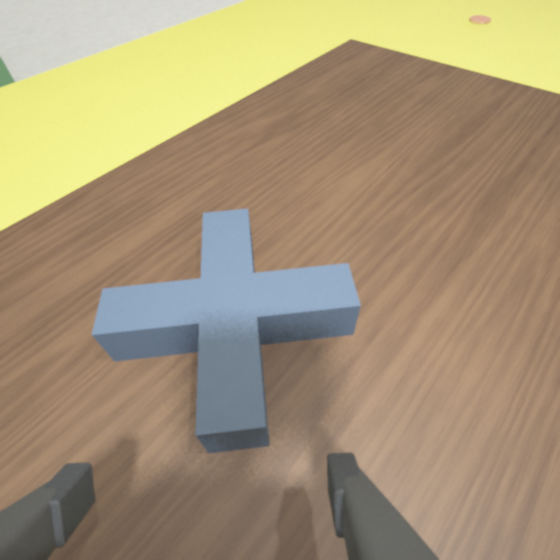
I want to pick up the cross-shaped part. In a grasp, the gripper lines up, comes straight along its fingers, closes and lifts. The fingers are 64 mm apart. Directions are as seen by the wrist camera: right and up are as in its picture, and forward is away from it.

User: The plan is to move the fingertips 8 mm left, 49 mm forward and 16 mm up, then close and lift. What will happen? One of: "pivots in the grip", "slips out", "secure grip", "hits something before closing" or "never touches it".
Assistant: secure grip

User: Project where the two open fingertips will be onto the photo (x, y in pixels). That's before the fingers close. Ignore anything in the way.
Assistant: [135, 377] and [292, 371]
